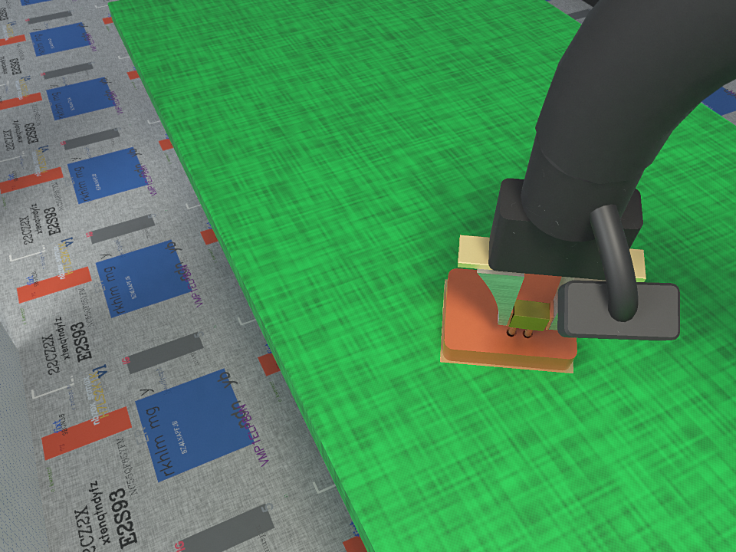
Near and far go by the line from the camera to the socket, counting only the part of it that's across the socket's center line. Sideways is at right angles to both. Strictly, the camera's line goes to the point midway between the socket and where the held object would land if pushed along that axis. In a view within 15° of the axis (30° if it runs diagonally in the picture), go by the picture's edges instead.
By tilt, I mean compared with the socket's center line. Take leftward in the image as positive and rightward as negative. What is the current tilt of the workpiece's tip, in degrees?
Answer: 4°

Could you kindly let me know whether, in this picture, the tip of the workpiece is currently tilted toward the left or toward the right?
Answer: The tip is tilted toward the left.

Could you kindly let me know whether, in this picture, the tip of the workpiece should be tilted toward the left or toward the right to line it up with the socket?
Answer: The tip should be tilted toward the right.
